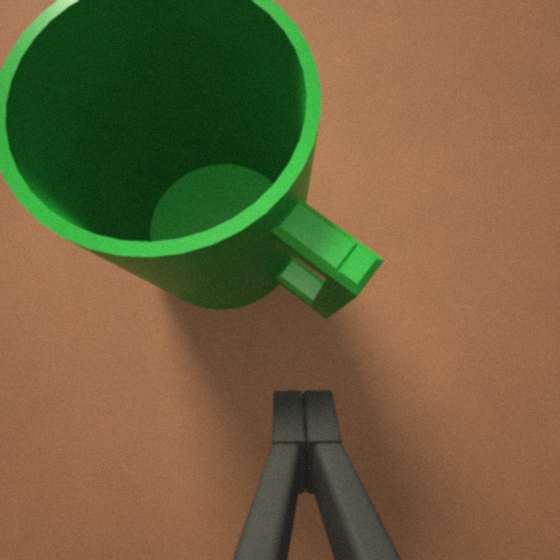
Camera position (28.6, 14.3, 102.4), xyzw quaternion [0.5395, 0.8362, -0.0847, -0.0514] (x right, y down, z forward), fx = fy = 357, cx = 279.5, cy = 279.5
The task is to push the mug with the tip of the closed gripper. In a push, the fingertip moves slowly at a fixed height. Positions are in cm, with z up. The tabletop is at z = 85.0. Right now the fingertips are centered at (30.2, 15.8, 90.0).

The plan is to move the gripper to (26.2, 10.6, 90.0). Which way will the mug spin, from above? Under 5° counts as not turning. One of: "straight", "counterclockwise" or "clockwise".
clockwise

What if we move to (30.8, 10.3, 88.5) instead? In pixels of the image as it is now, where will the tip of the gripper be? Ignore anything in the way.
(162, 363)

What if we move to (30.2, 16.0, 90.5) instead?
(309, 422)

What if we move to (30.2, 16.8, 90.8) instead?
(336, 436)

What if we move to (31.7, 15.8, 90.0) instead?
(284, 460)

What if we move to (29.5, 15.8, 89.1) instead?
(308, 393)

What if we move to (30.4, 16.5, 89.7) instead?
(320, 431)

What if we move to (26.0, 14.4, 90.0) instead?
(313, 286)

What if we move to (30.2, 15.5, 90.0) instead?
(295, 413)
